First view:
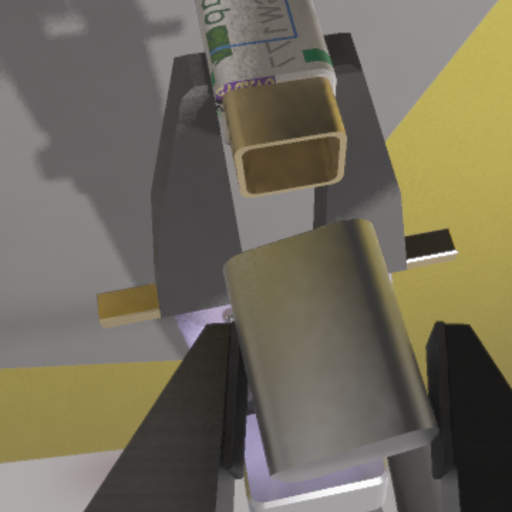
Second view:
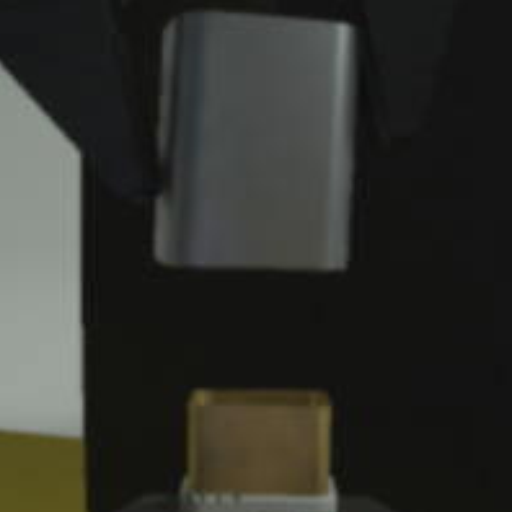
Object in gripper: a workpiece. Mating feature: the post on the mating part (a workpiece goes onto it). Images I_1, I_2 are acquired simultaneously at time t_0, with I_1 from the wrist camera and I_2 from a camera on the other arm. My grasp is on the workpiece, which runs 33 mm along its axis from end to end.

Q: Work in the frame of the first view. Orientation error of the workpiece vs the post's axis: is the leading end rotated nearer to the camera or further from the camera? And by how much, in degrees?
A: nearer, 3°
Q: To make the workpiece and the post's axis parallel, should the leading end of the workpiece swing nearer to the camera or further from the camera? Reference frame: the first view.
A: further
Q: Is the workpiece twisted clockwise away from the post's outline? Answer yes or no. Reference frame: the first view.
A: No
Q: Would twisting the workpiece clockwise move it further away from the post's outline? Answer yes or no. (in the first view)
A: No
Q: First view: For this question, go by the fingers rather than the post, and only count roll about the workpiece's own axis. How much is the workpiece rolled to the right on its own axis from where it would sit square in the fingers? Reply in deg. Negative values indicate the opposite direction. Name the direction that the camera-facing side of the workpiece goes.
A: -9
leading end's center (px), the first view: (304, 260)
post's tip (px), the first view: (292, 166)
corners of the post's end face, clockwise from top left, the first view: (233, 148), (347, 129), (343, 182), (241, 199)
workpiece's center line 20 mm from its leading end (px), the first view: (336, 374)
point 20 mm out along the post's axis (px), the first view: (317, 264)
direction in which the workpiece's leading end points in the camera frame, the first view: [-0.26, -0.90, 0.34]
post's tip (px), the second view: (259, 397)
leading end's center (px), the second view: (247, 263)
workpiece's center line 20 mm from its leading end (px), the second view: (254, 121)
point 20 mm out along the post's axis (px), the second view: (261, 256)
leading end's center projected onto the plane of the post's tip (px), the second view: (246, 397)
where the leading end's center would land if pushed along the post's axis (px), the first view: (281, 168)
